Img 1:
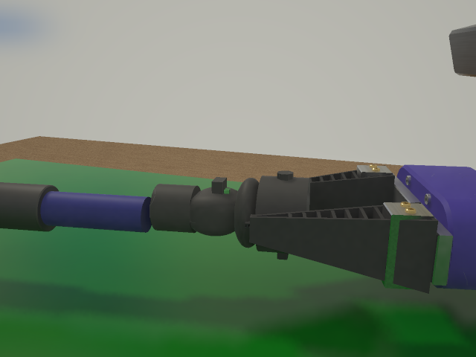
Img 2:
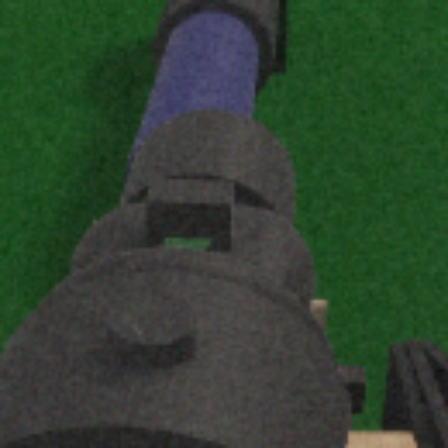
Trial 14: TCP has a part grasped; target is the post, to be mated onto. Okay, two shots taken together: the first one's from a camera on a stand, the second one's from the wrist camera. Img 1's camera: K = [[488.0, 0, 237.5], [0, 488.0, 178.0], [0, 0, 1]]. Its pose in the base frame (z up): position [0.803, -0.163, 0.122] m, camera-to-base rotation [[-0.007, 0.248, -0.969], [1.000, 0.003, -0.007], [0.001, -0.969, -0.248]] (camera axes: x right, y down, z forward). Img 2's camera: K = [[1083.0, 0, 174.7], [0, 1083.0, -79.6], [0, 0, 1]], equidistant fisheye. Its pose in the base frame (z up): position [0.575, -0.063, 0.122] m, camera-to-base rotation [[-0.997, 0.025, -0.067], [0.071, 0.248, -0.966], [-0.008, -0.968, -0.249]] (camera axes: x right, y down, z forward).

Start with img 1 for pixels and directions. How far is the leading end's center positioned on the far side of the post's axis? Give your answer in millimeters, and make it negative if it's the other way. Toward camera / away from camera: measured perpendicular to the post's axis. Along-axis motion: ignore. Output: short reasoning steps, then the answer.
Img 1: leading end at (157, 206), post at (147, 214)
Img 2: leading end at (212, 181), post at (183, 184)
Let g be the gap along the axis, d the offset away from img 1's camera, and s the offset downward in img 1
s ≈ -4.4 mm
In img 1 it looks 5.1 mm out along the axis: 0.93 g + 0.36 d = 5.1
In img 2 it looks 4.2 mm across the axis (right is positive): 0.99 d - 0.14 s = 4.2
Solving: g = 4.1 mm, d = 3.6 mm
Final answer: 3.6

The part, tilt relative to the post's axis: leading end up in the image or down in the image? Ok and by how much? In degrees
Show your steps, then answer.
Leading end at (157, 206)
50 mm back along its center line: (252, 212)
If it were straight, that would be at (252, 212)
The difference has a component of 0.0 px up in the image
At about 1.98 px/mm, that's 0.0 / 1.98 = 0.0 mm
Its rear end leans asin(0.0 / 50) = 0° that way
Final answer: 0°

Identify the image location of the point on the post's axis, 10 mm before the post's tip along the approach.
(165, 215)

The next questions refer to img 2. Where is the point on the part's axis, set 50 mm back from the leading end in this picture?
(175, 391)

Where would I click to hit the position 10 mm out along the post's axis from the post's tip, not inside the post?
(176, 216)

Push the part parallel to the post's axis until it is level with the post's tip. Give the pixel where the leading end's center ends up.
(215, 169)

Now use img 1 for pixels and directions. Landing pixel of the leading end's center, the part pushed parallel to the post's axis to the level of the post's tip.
(150, 206)
